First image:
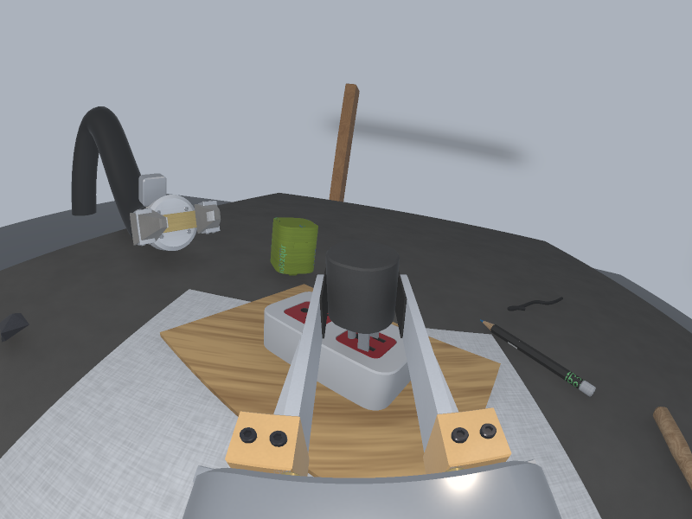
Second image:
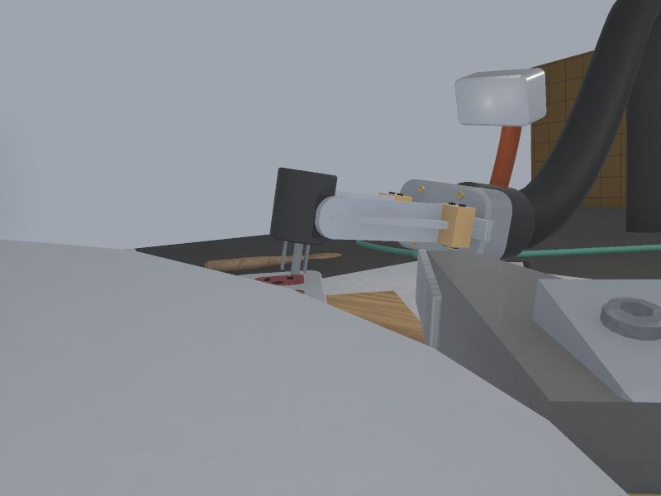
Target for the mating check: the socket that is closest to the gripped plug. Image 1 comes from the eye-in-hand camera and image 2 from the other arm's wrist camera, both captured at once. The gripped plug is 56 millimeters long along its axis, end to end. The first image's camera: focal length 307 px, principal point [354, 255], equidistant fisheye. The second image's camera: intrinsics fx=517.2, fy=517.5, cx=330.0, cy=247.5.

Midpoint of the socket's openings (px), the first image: [366, 340]
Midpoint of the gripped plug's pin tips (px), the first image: [360, 340]
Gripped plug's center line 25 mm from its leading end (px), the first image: [361, 305]
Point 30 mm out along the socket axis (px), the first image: [375, 295]
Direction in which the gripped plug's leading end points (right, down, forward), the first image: [-0.01, 0.90, 0.43]
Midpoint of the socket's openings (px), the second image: [278, 280]
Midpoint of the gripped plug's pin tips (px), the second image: [293, 272]
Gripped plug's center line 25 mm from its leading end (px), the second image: [300, 227]
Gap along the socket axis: 4.0 mm
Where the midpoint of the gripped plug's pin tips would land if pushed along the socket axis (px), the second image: [294, 279]
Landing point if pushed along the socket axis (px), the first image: [359, 345]
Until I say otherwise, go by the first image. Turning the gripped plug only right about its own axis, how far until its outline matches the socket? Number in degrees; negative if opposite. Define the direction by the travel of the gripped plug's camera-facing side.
-6
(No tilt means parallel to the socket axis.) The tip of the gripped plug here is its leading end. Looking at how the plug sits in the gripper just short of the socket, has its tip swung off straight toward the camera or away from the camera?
Its tip has swung 10° away from the camera.
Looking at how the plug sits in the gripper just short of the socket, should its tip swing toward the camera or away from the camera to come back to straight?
Its tip should swing 10° toward the camera.
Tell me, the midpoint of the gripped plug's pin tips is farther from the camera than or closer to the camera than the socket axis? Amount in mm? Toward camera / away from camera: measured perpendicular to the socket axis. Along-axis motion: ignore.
8.1 mm closer
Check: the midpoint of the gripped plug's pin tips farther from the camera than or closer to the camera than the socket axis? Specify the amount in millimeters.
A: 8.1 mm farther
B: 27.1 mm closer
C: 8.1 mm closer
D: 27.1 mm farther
C
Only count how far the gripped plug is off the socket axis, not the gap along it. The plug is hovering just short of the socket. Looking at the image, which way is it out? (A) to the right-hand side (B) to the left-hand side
B
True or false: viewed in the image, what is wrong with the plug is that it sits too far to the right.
False
